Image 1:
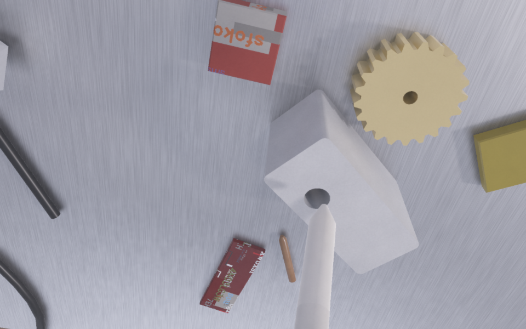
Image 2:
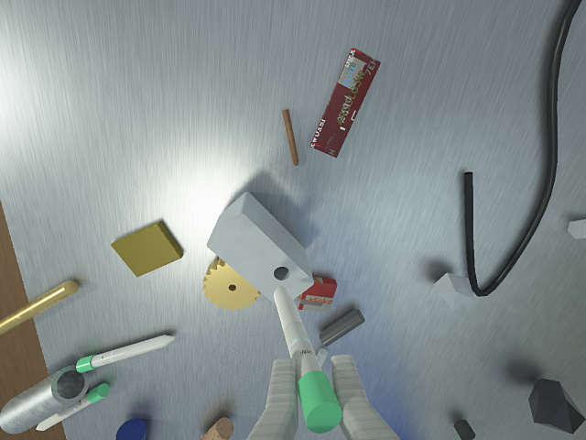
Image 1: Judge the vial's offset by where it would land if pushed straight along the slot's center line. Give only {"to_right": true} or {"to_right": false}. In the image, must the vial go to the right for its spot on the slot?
{"to_right": false}
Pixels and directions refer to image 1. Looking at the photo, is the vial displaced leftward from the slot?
No
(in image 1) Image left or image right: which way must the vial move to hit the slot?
Image left
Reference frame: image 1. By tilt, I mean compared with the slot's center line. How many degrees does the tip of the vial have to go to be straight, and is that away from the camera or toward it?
8°, away from the camera
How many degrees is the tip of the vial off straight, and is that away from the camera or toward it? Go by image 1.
8°, toward the camera
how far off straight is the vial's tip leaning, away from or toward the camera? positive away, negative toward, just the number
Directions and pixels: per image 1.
-8°
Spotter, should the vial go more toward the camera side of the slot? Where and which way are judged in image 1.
No
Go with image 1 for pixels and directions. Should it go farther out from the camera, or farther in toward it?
Farther out from the camera, 3.5 mm.
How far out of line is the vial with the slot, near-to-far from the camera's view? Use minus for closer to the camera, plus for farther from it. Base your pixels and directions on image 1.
-3.5 mm
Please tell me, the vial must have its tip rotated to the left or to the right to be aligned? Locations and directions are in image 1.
To the left.
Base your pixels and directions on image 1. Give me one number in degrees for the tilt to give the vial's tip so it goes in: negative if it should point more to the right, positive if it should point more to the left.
+8°
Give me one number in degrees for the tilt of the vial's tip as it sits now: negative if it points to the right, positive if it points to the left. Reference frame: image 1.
-8°
